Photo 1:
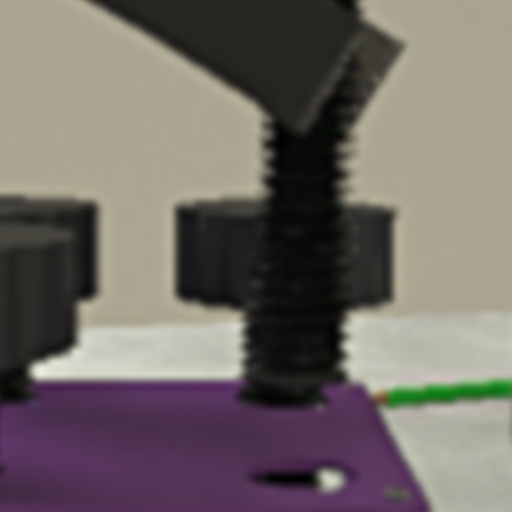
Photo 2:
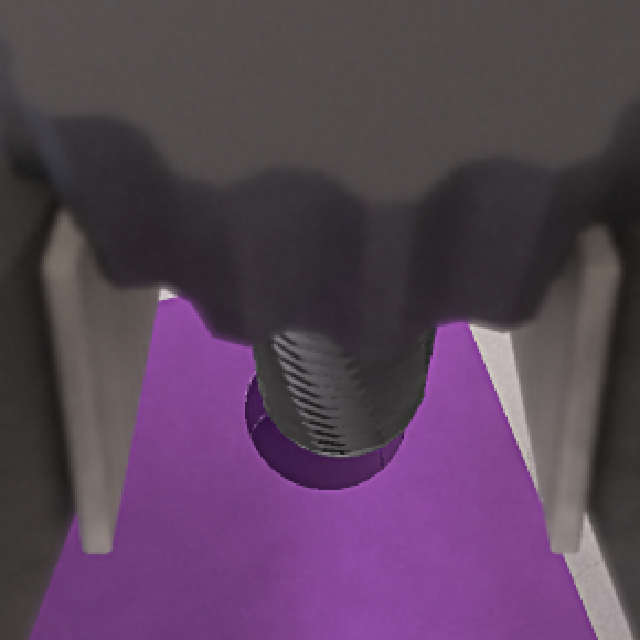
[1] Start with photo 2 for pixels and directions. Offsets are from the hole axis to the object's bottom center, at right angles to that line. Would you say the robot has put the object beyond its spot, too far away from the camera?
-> No
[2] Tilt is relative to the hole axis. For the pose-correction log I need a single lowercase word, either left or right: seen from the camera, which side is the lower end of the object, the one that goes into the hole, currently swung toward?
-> right
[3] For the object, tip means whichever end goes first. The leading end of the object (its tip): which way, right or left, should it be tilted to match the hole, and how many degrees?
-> Left, 4°
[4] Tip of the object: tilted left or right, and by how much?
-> Right by 4°
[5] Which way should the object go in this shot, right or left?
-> It should go left.
